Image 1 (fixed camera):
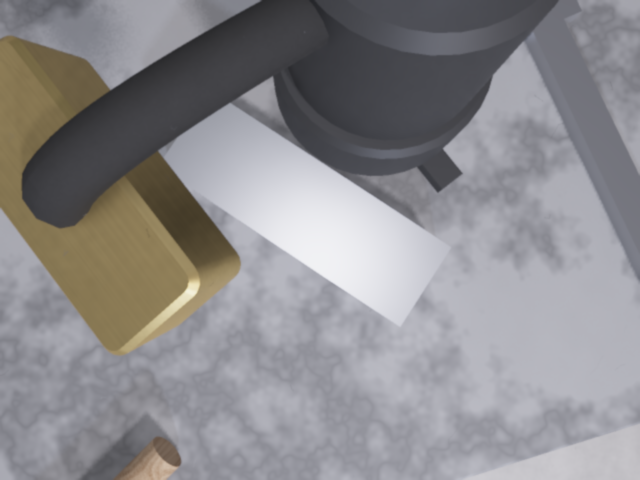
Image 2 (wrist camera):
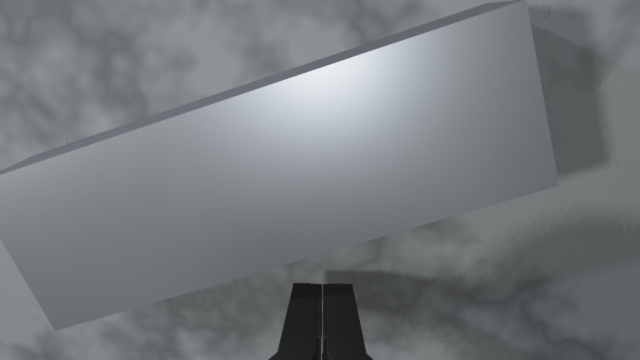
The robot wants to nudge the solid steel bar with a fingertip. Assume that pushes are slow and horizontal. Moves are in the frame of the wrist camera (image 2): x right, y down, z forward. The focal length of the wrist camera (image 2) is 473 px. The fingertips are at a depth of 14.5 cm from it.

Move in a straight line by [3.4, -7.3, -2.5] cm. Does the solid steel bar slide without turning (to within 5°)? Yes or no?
No

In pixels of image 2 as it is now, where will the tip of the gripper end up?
[459, 36]

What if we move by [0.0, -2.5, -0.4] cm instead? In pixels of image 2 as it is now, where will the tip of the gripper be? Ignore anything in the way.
[321, 220]

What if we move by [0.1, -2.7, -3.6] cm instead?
[329, 223]
